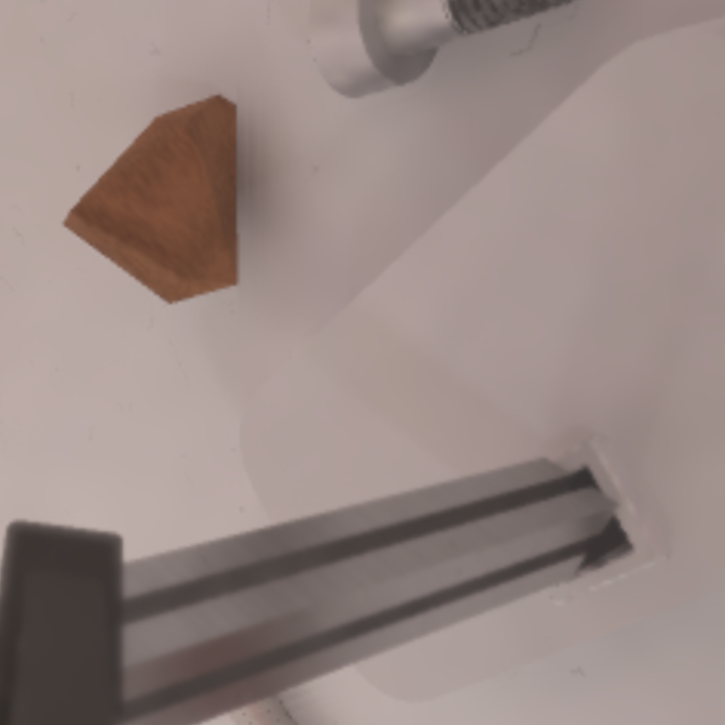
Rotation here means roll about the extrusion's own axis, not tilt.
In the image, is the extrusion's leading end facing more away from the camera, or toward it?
away
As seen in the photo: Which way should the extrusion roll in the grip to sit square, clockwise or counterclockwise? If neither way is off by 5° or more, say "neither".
clockwise
